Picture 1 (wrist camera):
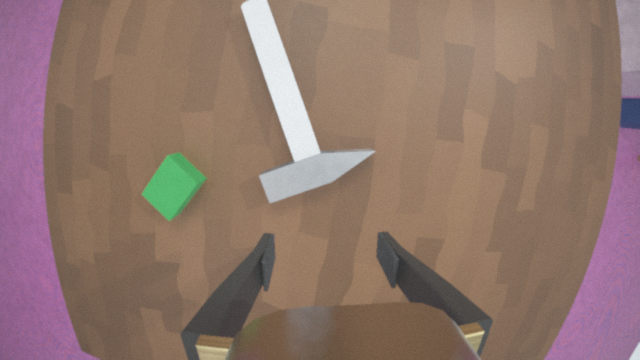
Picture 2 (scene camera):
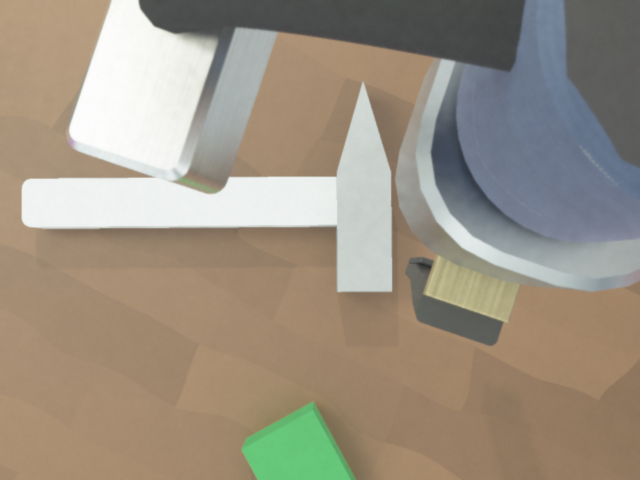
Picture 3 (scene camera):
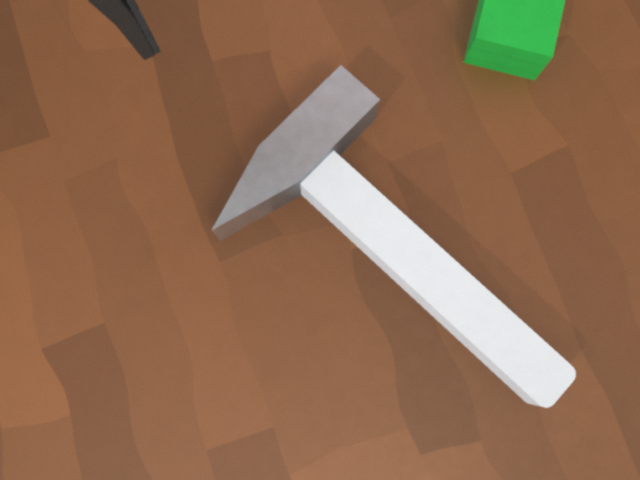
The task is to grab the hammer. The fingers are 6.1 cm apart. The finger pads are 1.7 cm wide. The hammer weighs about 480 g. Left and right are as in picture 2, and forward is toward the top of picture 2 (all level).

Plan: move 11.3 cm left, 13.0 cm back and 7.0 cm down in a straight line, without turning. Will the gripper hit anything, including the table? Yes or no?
No
